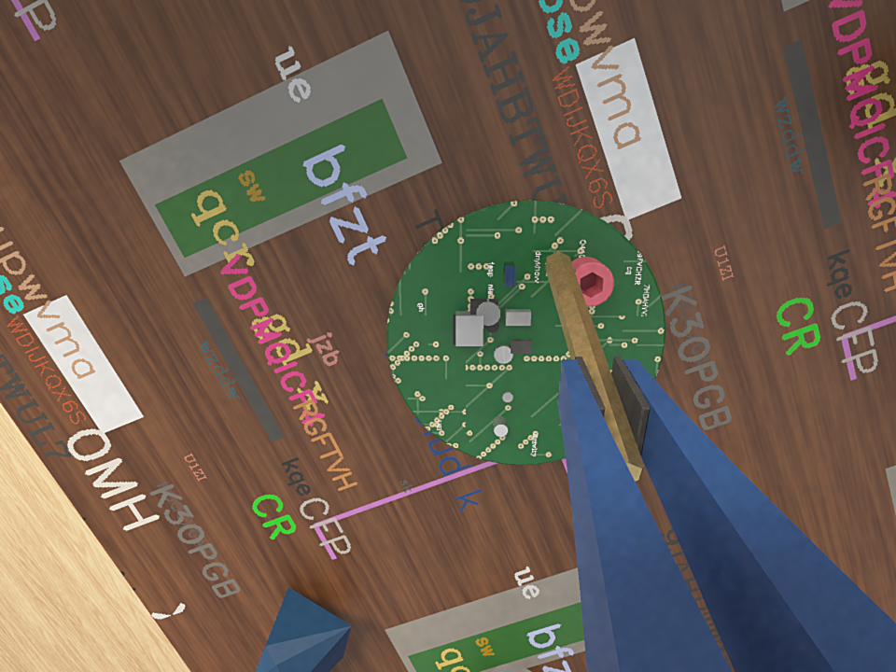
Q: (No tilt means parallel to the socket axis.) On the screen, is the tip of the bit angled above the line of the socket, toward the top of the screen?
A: Yes
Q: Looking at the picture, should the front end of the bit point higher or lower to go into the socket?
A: lower
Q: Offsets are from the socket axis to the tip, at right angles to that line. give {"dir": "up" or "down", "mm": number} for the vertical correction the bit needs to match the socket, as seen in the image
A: {"dir": "down", "mm": 7.4}
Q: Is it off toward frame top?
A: Yes
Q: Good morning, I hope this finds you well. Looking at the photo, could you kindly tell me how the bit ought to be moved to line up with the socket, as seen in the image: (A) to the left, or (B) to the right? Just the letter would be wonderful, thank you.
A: B
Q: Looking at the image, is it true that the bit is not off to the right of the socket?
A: Yes
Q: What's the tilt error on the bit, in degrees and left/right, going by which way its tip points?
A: 2° left
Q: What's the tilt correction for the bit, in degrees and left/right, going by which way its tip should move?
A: 2° right
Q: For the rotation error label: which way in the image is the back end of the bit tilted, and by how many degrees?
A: Right, 2°
